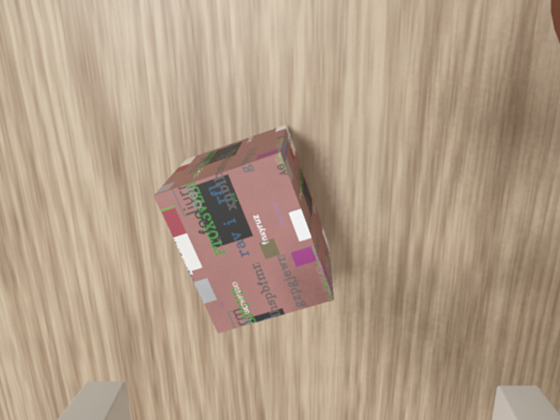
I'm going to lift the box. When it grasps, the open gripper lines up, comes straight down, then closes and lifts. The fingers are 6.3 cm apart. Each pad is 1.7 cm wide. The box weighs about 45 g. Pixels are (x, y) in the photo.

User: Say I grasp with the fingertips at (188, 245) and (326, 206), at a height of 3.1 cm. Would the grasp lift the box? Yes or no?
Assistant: Yes
